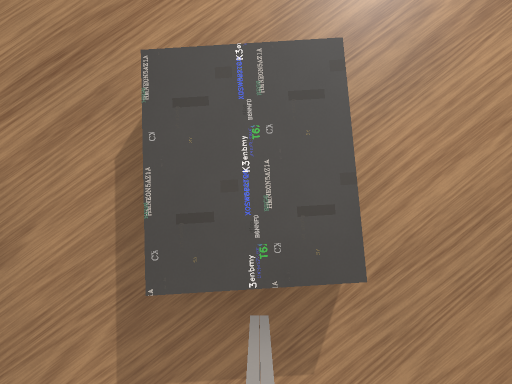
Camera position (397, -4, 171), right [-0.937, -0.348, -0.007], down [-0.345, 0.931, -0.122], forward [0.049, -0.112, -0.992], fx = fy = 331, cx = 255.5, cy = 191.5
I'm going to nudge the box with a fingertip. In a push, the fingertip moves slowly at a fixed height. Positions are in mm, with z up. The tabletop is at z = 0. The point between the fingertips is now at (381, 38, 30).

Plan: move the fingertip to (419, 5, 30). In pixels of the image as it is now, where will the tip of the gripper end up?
(202, 232)

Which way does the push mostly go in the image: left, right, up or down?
up

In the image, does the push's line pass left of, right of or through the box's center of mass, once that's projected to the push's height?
Left of it

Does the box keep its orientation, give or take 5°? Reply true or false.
false

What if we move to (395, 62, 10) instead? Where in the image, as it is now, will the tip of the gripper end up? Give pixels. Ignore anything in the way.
(211, 368)

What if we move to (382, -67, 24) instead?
(336, 113)

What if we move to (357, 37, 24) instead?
(313, 357)

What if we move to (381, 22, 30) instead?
(272, 305)

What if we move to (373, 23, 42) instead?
(291, 321)

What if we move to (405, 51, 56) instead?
(176, 380)
